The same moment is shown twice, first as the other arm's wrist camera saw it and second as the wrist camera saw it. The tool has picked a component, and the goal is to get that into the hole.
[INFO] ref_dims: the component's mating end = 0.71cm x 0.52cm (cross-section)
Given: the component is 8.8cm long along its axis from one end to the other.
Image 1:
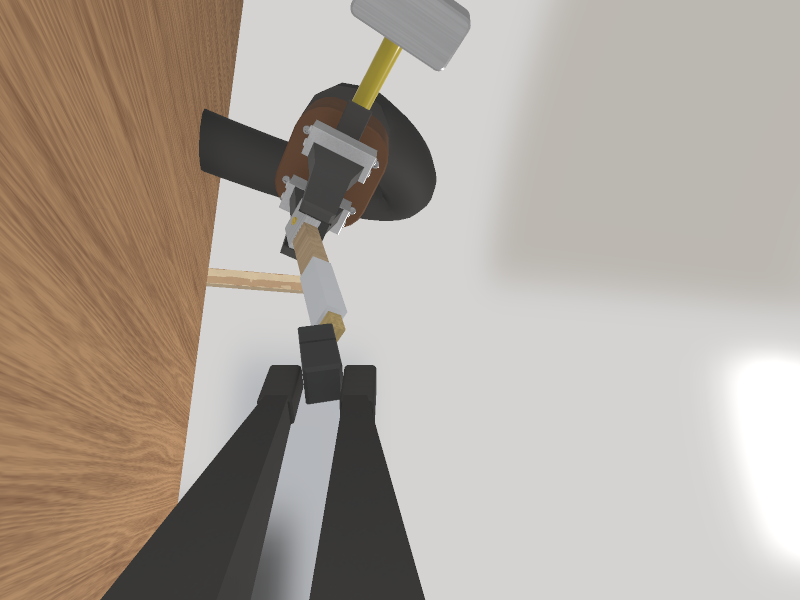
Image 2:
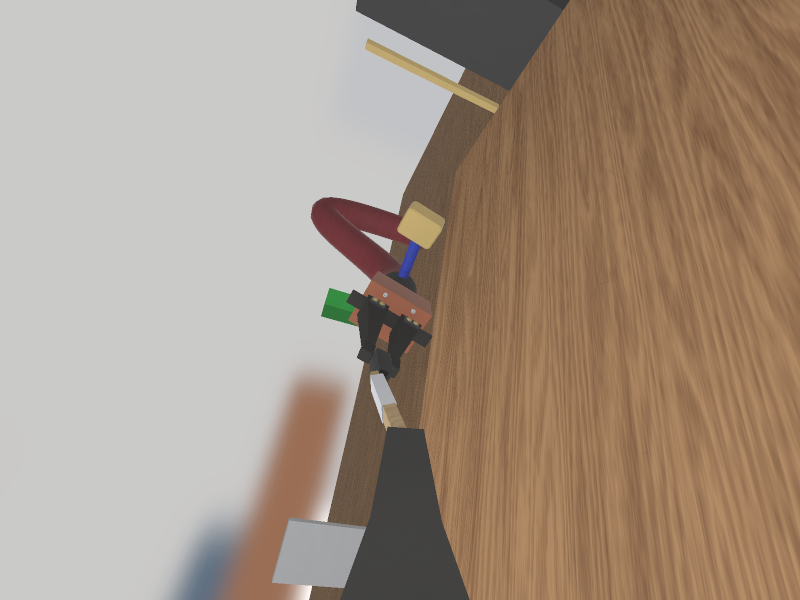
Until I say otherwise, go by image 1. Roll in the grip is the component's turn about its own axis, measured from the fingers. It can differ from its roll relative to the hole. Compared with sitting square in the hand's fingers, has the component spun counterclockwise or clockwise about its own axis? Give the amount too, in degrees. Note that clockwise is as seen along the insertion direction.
Counterclockwise, 6°
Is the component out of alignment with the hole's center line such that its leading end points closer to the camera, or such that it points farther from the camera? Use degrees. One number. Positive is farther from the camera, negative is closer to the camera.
+10
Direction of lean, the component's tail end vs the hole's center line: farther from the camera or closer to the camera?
Closer
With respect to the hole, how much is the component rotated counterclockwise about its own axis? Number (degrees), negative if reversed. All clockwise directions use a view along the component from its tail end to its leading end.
+32
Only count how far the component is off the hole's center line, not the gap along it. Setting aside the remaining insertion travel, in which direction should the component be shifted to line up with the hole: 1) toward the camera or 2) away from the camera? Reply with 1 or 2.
1
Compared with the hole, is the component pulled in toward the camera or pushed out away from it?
Pushed out
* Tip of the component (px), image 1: (334, 335)
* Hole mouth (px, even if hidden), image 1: (316, 341)
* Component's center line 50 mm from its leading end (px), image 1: (311, 258)
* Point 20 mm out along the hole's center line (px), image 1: (311, 312)
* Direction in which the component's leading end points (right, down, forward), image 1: [0.28, 0.58, -0.76]
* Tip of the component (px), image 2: (374, 375)
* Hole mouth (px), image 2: (382, 376)
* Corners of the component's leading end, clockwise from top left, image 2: (370, 371), (378, 370), (378, 379), (370, 381)
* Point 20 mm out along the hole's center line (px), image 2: (385, 395)
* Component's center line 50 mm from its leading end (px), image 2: (393, 424)
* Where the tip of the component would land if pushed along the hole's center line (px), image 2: (374, 373)
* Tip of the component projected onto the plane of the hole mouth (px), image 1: (335, 340)
